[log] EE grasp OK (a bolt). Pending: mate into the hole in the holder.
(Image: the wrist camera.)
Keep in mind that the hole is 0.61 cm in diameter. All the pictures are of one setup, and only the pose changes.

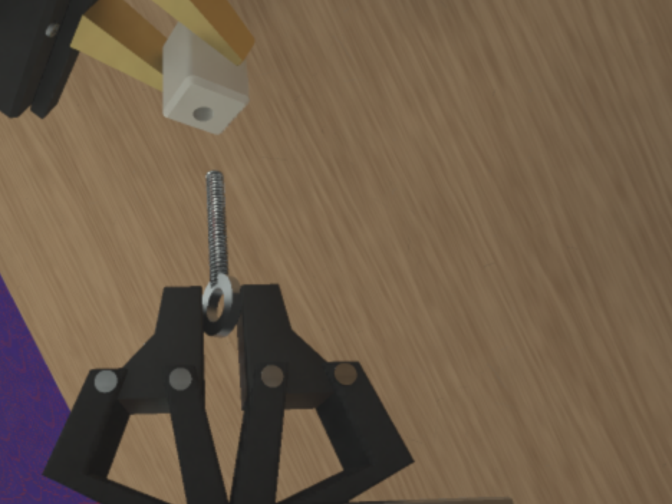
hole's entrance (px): [203, 114]
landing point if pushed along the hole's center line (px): [212, 115]
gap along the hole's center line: 20.5 mm

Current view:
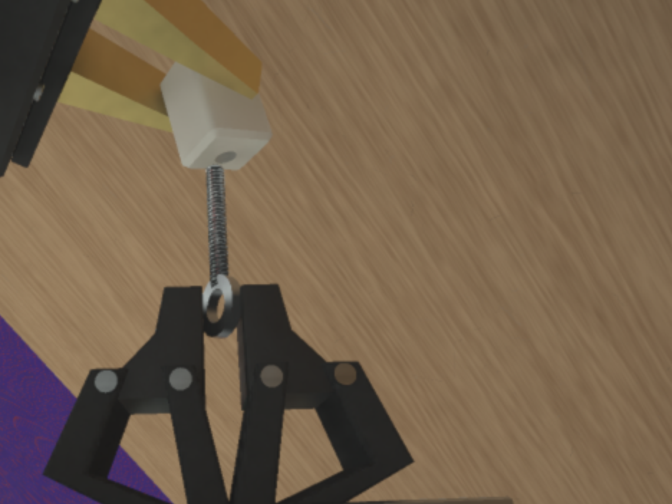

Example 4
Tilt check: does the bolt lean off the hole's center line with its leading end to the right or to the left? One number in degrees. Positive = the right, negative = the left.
12
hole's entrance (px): [225, 157]
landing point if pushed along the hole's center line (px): [212, 161]
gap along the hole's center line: 2.4 mm

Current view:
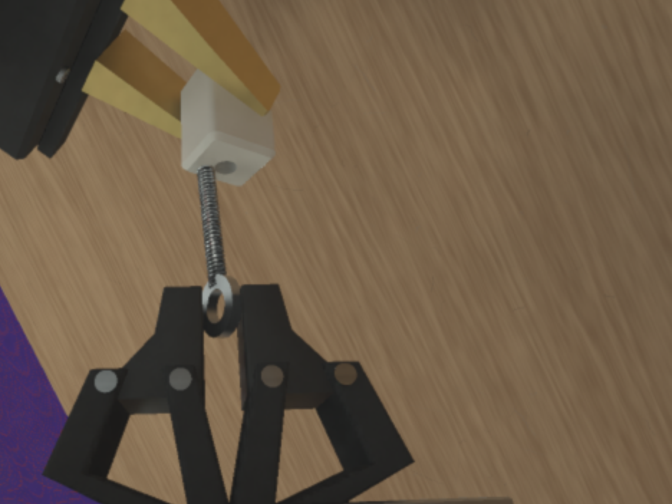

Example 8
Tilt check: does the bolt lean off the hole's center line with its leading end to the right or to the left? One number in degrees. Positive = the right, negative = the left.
-4
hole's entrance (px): [225, 167]
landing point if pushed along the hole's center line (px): [205, 168]
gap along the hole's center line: 0.3 mm

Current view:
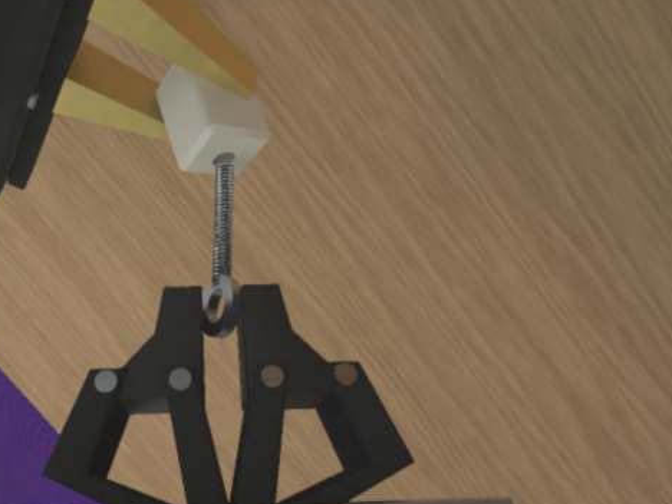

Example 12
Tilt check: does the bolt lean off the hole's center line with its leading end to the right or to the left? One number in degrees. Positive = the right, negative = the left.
18
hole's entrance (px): [223, 159]
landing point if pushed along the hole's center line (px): [223, 164]
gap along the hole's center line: 0.8 mm

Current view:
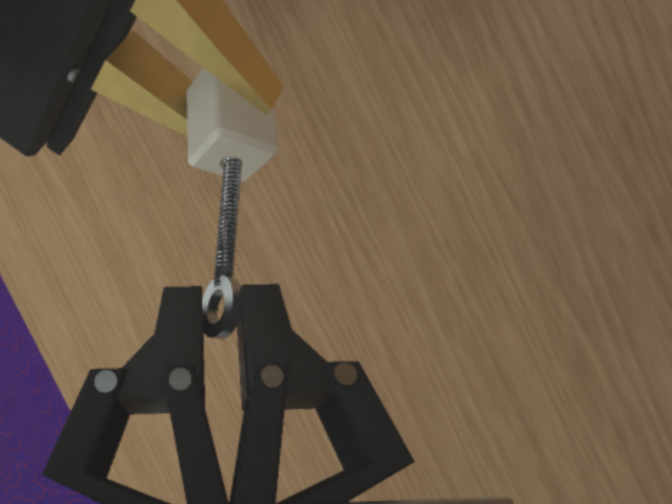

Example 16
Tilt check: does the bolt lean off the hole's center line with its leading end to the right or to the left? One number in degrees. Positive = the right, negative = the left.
7
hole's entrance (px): [230, 163]
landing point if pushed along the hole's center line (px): [232, 143]
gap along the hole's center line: 5.4 mm

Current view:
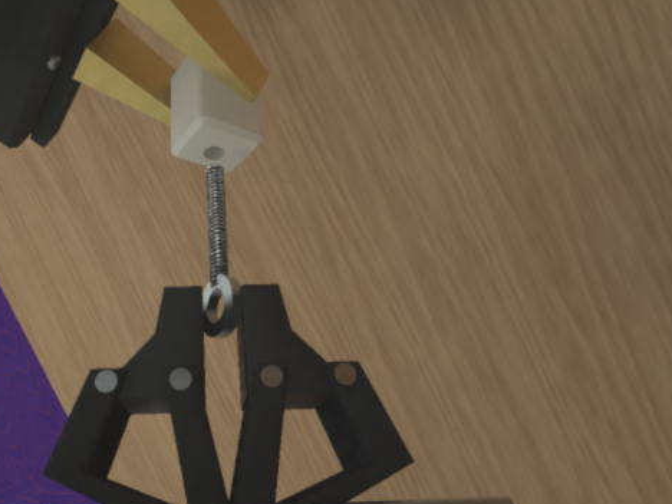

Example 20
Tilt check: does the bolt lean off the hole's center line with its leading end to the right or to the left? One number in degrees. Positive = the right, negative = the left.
0
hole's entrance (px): [214, 153]
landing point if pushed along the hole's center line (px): [214, 153]
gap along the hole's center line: 5.1 mm

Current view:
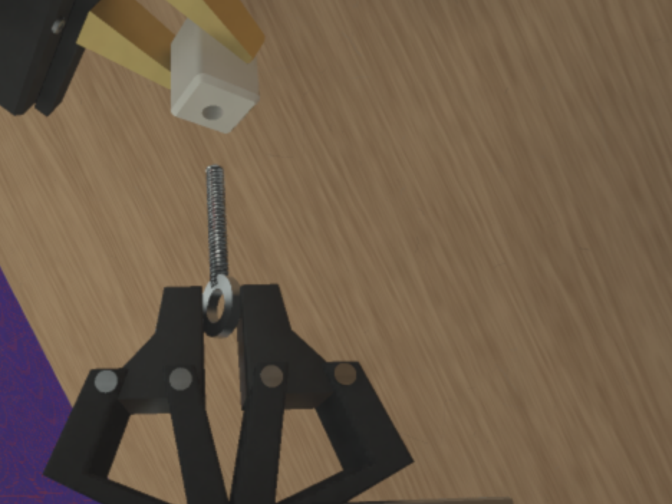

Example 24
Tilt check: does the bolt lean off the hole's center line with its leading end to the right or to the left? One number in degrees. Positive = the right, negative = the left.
0
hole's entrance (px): [212, 112]
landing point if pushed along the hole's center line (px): [212, 112]
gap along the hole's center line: 18.8 mm

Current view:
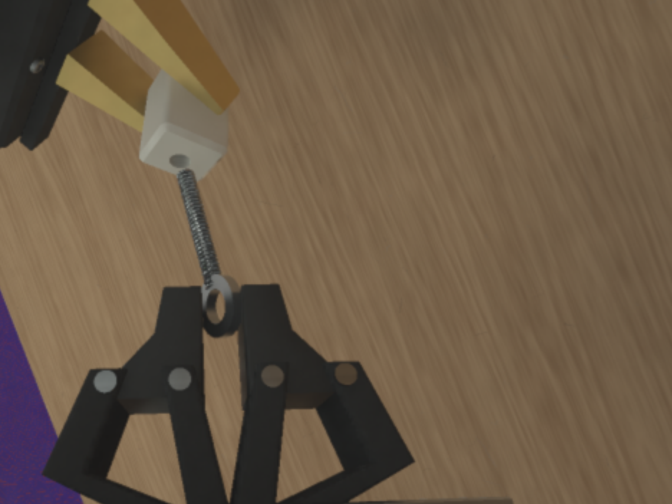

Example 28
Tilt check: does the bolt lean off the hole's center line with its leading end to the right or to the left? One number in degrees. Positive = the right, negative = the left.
-17
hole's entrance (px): [180, 161]
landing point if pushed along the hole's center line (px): [186, 154]
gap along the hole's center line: 6.6 mm
